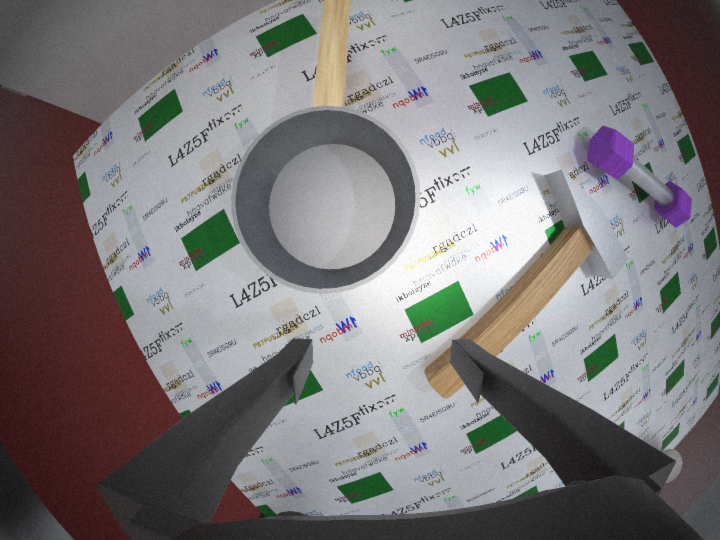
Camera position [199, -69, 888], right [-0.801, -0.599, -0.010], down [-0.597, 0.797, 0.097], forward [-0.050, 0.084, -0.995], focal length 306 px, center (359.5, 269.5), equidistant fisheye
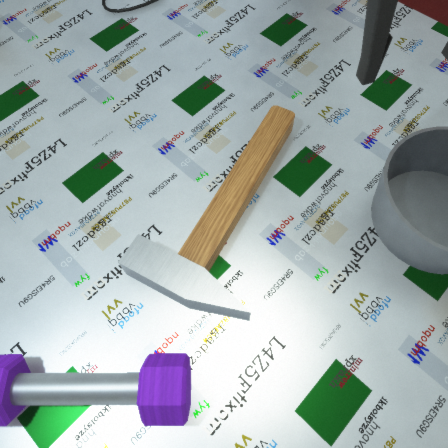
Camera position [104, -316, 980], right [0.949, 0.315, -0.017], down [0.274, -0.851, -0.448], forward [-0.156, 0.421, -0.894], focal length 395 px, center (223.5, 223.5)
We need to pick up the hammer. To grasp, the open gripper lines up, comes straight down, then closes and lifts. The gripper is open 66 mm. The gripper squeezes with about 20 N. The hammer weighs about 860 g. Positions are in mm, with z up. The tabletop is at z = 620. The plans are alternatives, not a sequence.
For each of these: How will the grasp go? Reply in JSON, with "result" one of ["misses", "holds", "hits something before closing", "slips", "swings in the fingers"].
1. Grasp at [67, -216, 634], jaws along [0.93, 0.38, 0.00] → {"result": "hits something before closing"}
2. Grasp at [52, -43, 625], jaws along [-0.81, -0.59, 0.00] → {"result": "hits something before closing"}
